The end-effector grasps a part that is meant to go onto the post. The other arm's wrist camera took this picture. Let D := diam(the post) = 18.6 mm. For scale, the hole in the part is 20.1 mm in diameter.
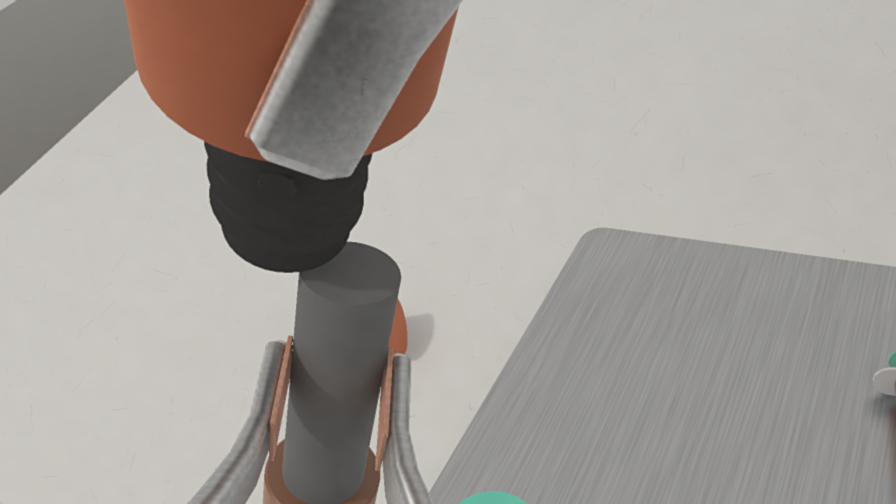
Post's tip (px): [351, 271]
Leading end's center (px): [287, 220]
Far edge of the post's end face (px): [352, 241]
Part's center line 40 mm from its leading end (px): [294, 45]
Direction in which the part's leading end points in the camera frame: [-0.20, 0.58, 0.79]
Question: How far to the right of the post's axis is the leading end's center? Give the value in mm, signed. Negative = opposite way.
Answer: -12.3
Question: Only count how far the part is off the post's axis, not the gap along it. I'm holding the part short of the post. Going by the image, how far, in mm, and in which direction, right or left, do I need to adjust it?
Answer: 12.3 mm, right
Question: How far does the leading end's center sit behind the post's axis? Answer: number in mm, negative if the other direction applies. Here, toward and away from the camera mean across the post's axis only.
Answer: 6.7
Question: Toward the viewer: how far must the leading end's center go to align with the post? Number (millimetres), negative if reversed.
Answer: 6.7
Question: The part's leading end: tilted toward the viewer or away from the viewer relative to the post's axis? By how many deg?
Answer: Away, 18°
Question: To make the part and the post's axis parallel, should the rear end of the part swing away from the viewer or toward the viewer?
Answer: Away
